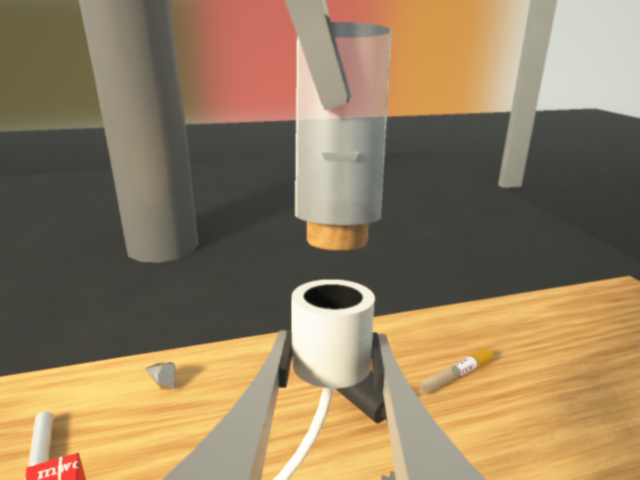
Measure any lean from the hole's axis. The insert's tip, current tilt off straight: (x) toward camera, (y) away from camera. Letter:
x
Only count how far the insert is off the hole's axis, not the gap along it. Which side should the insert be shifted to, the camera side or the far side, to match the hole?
The camera side, 2 mm.
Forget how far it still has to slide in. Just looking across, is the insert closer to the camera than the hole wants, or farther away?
farther away
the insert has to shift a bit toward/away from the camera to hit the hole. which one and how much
toward, 2 mm
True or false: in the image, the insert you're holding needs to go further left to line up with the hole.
True
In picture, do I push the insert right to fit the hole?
No
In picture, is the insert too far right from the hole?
Yes
